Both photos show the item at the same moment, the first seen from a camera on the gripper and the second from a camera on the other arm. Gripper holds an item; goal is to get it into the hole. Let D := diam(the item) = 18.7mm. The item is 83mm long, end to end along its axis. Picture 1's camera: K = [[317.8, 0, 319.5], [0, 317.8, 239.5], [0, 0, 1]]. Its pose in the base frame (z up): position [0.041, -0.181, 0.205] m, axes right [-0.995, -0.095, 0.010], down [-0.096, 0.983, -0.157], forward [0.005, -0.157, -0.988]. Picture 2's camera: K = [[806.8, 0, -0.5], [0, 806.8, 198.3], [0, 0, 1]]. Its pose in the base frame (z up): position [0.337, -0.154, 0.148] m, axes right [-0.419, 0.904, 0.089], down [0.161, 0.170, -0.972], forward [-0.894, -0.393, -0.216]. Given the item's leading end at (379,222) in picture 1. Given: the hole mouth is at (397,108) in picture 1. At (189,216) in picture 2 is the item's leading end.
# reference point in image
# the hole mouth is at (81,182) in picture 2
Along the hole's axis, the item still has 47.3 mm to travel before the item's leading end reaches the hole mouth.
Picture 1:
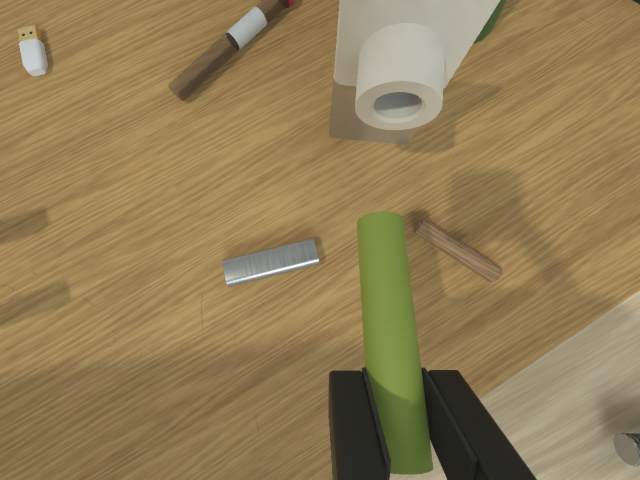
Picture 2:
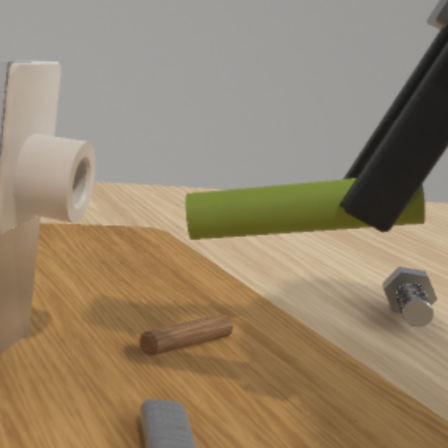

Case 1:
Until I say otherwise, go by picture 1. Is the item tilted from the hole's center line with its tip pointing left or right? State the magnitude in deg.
left, 8.1 degrees

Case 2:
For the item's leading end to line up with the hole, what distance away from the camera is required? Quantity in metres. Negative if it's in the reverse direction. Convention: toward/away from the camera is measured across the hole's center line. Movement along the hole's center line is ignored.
-0.005

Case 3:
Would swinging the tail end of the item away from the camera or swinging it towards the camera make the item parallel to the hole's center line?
away

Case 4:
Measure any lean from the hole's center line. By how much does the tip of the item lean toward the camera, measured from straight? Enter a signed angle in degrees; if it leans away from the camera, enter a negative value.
-12.9°
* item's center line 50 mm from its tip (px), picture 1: (391,351)
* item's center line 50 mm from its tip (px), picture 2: (323,206)
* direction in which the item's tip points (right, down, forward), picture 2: [-0.93, 0.09, 0.35]
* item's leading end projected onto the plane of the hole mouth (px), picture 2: (77,196)
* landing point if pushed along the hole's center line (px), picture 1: (386,115)

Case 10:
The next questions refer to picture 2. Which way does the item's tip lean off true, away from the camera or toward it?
Toward

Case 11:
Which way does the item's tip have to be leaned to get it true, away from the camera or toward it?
Away

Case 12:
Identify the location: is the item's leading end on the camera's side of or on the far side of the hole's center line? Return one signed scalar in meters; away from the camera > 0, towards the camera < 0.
-0.002

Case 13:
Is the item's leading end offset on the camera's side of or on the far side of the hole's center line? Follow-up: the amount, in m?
camera's side, 0.002 m
